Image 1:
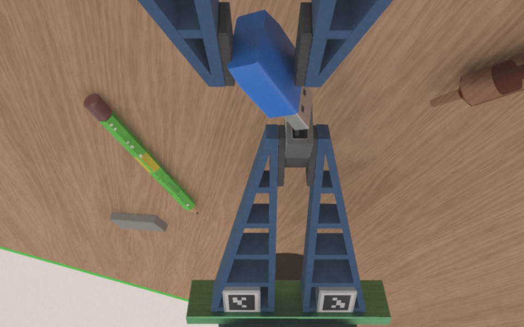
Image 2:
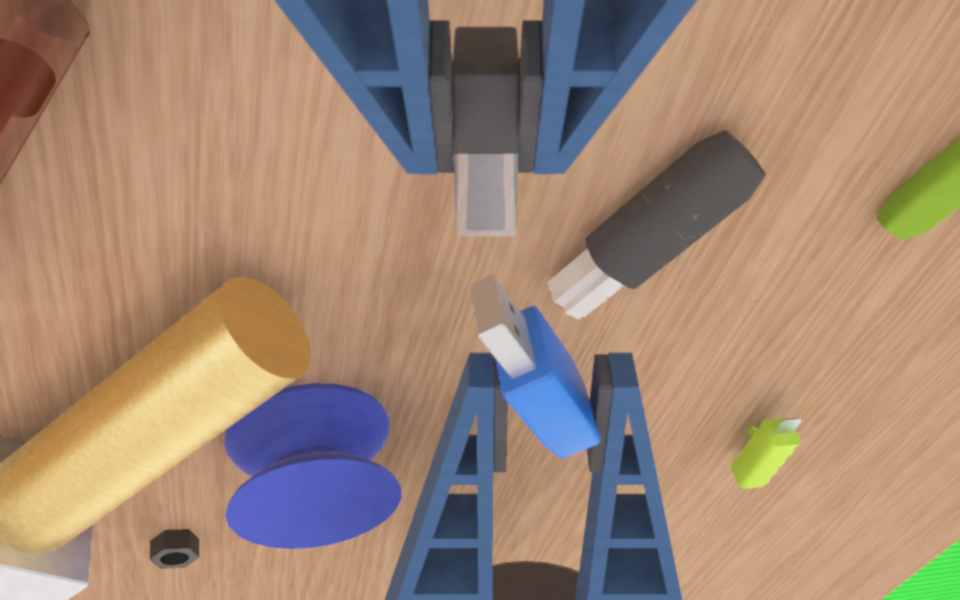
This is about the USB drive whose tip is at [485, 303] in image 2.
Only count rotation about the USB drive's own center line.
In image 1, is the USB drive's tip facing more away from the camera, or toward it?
Away
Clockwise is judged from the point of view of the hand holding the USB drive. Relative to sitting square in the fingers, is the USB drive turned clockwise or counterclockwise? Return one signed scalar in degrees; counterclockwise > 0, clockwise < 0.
-8
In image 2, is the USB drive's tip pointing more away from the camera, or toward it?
Toward
